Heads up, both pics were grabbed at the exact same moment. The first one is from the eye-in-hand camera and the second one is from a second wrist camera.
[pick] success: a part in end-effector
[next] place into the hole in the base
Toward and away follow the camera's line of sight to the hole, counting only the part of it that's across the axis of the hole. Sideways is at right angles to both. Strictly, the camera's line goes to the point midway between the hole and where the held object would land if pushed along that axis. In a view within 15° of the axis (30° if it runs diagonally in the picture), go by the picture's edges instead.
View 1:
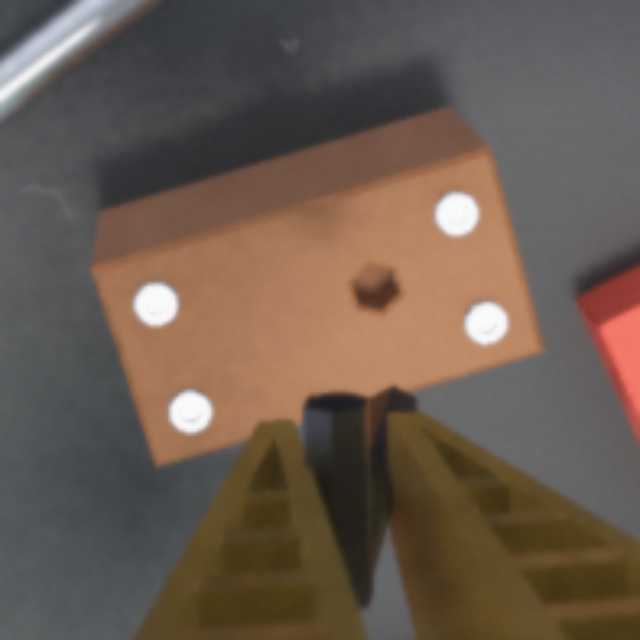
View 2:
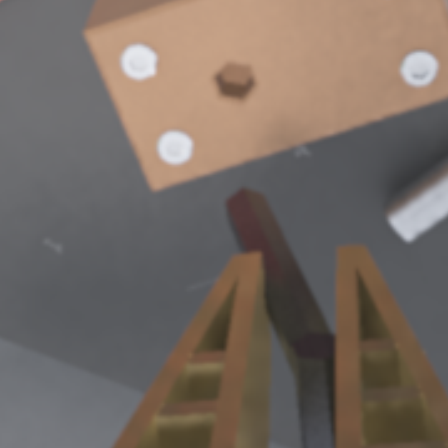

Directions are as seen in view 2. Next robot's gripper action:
Swing the part's rear end 13° left and 3° to the far side, pivoting on its leading end. Roll it 14° counterclockwise, as seen from its rear end. Move the part 3 mm left and 1 mm to the far side. Then guide it straight in.
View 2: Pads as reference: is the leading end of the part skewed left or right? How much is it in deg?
Left, 13°
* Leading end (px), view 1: (394, 409)
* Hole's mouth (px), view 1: (376, 288)
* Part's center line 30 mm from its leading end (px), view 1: (347, 546)
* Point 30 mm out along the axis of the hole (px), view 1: (416, 372)
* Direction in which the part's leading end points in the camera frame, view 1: [0.24, -0.21, 0.95]
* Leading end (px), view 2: (245, 206)
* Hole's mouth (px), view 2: (234, 82)
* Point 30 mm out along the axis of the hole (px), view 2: (221, 183)
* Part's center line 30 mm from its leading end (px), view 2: (309, 347)
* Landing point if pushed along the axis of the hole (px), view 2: (258, 75)
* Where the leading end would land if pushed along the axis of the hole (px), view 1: (348, 297)
